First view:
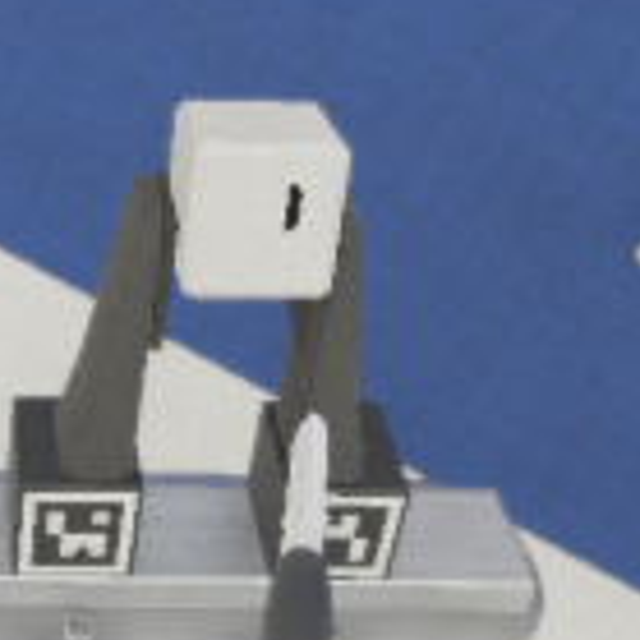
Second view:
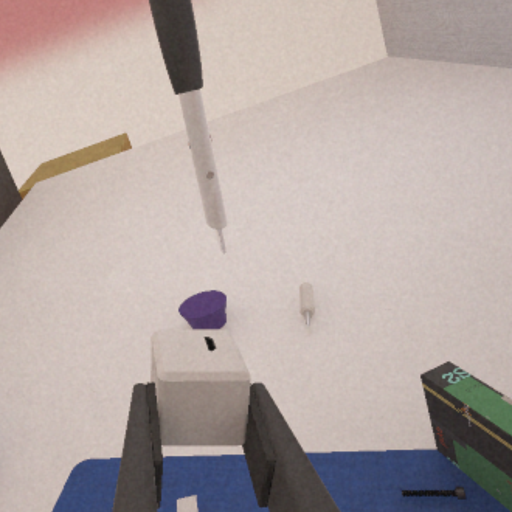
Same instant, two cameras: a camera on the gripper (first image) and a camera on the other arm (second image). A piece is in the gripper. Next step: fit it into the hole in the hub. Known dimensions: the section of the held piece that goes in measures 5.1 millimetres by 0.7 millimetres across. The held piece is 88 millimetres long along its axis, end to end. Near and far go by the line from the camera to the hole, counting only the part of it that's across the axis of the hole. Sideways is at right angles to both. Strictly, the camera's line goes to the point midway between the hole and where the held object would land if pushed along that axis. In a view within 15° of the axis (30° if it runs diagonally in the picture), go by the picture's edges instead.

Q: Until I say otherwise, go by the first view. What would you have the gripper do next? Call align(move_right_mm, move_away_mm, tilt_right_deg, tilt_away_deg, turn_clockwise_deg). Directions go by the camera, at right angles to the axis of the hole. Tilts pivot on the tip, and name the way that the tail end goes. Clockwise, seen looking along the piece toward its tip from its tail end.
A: align(8.9, -11.8, 12, 8, -1)
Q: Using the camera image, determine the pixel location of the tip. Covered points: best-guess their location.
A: (310, 431)
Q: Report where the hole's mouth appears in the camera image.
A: (293, 208)
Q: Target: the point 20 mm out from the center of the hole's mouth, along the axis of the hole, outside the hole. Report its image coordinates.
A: (333, 280)
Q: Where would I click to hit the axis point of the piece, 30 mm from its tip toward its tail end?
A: (300, 587)
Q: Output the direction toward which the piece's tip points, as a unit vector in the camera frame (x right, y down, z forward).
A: [0.22, -0.41, 0.88]
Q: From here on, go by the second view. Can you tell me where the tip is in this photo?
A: (222, 249)
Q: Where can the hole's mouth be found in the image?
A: (210, 343)
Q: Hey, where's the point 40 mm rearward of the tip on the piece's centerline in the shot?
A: (170, 5)
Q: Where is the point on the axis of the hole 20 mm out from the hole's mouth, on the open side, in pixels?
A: (215, 254)
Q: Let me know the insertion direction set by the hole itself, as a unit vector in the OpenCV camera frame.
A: [0.00, 0.96, 0.29]
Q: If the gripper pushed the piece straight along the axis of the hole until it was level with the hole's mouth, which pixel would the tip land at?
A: (214, 383)
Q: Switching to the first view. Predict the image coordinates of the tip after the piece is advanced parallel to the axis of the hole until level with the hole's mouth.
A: (263, 322)
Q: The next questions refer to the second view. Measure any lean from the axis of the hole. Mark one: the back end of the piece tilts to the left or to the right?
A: left
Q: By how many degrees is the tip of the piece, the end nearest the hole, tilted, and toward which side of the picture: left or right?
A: 14° to the right
